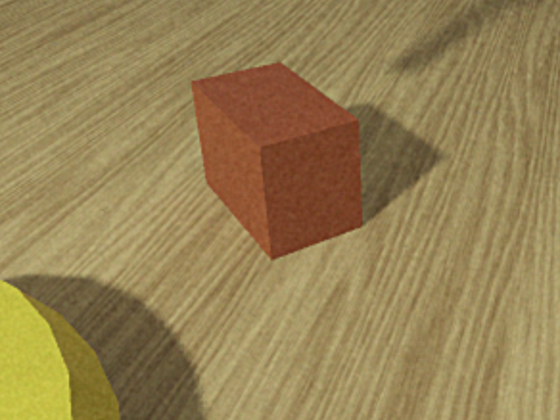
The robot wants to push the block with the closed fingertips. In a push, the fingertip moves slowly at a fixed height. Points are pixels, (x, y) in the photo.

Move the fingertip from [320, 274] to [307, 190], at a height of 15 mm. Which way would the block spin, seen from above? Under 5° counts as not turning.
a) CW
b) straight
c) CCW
c
